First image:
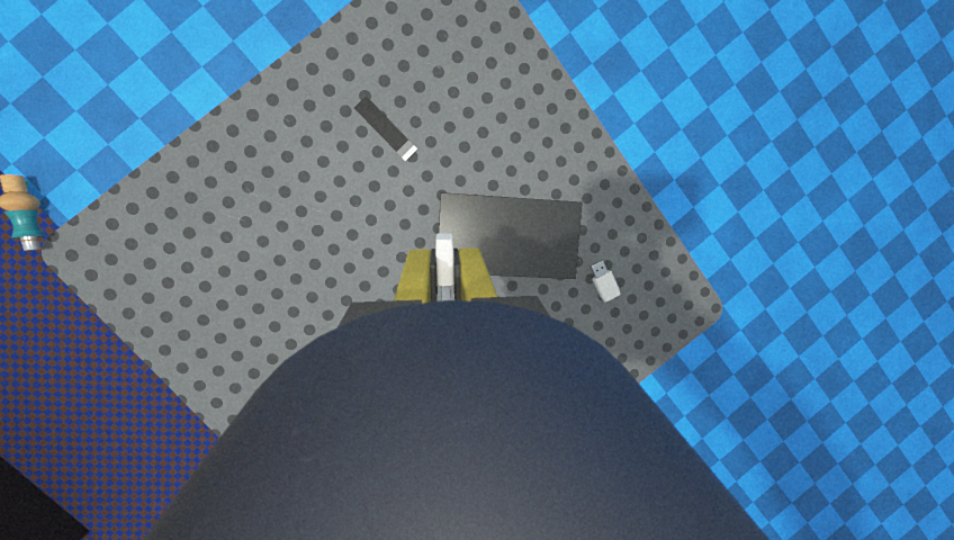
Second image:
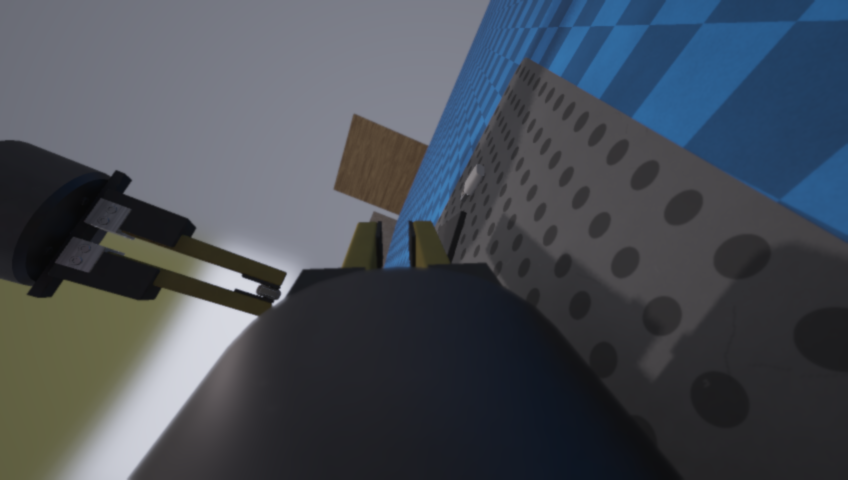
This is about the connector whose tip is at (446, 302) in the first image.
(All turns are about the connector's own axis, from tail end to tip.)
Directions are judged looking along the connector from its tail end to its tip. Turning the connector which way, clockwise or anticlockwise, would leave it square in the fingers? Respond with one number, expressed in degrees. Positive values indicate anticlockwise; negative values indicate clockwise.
-1
